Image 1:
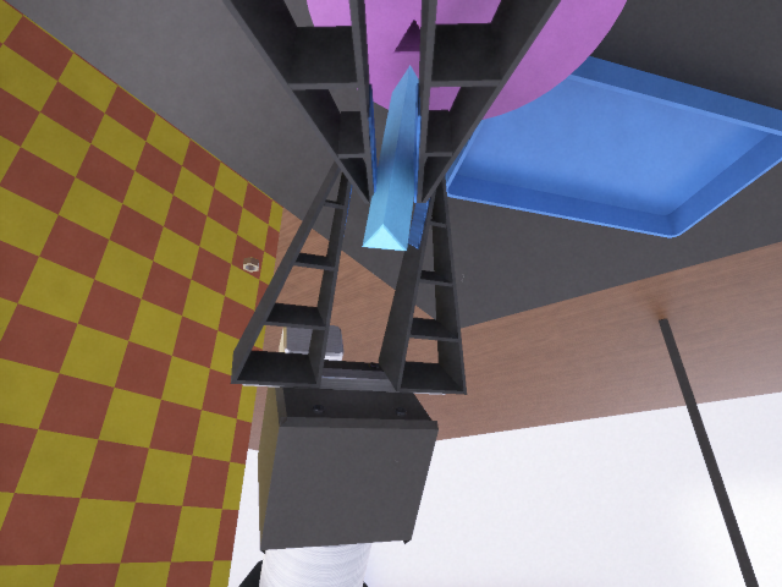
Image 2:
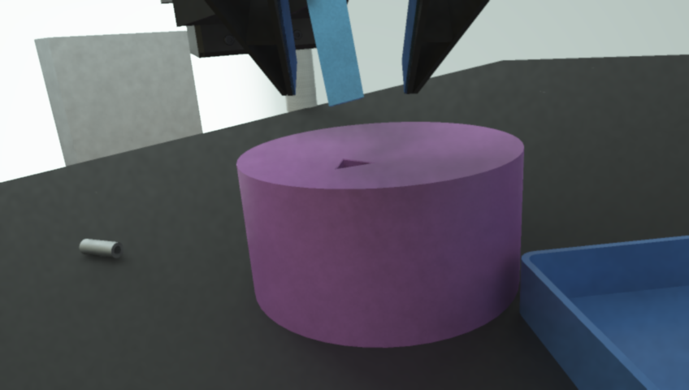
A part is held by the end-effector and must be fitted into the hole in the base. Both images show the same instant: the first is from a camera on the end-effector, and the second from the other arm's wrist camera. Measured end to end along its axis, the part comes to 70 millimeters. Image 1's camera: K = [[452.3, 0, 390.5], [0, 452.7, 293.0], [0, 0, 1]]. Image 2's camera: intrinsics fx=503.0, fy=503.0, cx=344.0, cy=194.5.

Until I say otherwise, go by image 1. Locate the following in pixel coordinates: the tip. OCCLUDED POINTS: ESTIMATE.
(410, 83)

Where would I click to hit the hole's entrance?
(413, 41)

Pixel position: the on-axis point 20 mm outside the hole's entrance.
(415, 74)

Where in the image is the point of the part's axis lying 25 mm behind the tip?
(402, 131)

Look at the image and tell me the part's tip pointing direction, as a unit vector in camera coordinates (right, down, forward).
[0.13, -0.86, 0.49]

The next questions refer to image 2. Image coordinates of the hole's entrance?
(351, 163)

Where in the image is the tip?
(343, 101)

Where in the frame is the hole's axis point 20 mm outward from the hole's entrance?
(347, 108)

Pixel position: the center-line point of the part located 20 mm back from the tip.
(331, 42)

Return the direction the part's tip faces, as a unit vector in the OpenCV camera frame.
[0.20, 0.92, 0.34]

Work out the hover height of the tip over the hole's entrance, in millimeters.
22.7 mm

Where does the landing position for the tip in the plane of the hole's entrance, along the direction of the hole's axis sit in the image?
(347, 165)

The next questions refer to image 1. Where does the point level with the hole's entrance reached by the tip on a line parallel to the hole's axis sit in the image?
(408, 45)

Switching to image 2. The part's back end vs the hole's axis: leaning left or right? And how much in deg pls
Left, 7°

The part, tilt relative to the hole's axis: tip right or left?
Right

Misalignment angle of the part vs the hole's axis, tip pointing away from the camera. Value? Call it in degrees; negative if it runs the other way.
2

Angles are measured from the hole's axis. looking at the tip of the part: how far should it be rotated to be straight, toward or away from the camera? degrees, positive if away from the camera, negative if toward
-2°

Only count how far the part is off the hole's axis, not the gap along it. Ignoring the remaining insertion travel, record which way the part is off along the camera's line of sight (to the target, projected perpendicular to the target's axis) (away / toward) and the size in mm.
Toward, 2.2 mm

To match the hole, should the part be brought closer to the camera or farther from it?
Farther

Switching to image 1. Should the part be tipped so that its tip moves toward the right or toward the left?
Its tip should move toward the left.

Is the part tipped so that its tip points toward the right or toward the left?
Its tip points toward the right.

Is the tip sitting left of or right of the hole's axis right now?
Left
